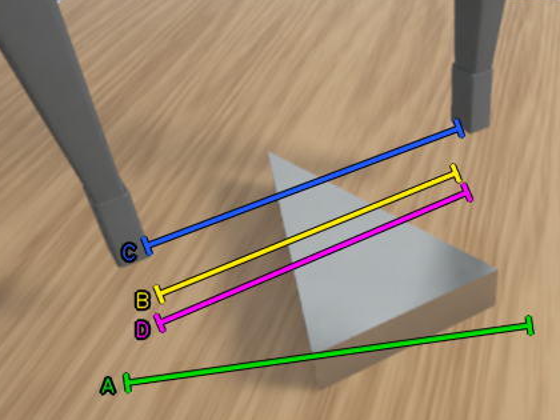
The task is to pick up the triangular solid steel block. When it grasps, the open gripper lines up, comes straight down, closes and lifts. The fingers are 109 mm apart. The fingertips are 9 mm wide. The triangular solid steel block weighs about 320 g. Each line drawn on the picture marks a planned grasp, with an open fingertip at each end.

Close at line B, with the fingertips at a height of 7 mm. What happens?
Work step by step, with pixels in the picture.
Open fingertips: (159, 294) and (455, 173)
Way in: clear.
The fingers overlap it by 8 mm from their tips.
Width at the pads: 27 mm
Once gripped, the pads press on it about 15° from head-on.
Weight: about 320 g
Center of mass: (355, 264), 23 mm horizontally from the middle of where it's gripped
The pads can hold that.
Answer: It's held firmly, and lifts cleanly.
